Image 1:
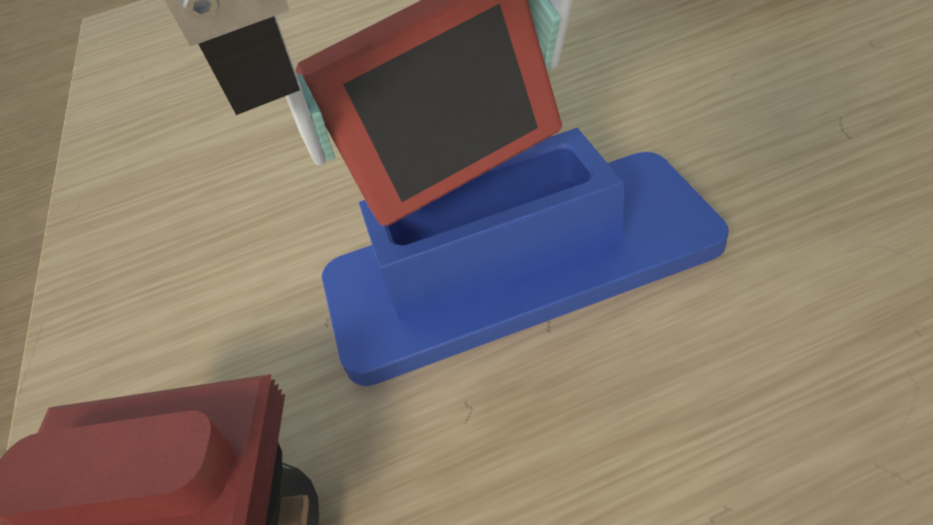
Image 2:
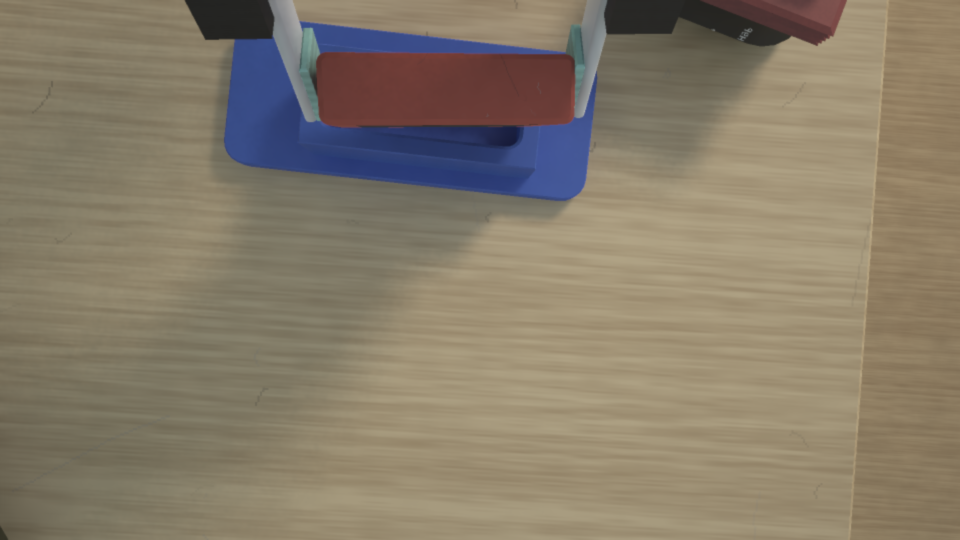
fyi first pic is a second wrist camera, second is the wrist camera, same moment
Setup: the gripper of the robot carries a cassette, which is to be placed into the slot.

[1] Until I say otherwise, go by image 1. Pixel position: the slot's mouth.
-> [485, 191]
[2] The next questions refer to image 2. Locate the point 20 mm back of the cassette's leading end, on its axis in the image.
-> [441, 95]
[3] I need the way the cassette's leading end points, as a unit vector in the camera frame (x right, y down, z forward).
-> [-0.13, -0.19, 0.97]
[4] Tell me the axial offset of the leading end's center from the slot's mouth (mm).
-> 10.2
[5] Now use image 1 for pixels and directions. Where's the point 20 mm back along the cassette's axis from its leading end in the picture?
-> [440, 107]
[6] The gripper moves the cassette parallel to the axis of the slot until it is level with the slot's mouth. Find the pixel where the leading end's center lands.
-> [471, 196]
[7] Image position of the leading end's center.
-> [466, 169]
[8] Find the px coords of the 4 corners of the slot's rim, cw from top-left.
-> [381, 206], [568, 142], [594, 176], [395, 246]
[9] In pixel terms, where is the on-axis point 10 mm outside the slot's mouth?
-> [481, 165]
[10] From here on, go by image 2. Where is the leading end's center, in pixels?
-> [435, 99]
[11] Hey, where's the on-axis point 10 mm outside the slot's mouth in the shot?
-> [420, 97]
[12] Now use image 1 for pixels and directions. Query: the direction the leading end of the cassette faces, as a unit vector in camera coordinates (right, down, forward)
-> [0.34, 0.73, 0.59]
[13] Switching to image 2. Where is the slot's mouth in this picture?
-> [422, 105]
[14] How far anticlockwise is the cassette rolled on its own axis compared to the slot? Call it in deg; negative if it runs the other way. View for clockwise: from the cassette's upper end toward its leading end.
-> 7
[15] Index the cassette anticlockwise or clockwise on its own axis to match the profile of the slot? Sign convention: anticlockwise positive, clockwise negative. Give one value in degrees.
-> -7
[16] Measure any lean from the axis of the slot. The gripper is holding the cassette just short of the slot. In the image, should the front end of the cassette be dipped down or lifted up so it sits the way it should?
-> down
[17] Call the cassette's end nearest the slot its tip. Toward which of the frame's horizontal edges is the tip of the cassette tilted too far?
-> Toward the top edge
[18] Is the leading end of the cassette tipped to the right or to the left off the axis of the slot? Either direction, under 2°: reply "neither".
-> Left
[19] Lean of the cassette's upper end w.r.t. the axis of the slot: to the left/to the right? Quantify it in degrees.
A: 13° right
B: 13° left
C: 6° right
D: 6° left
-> C
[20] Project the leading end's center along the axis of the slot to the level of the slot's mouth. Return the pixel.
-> [436, 107]
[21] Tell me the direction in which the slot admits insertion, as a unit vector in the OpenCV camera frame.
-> [-0.02, -0.01, 1.00]
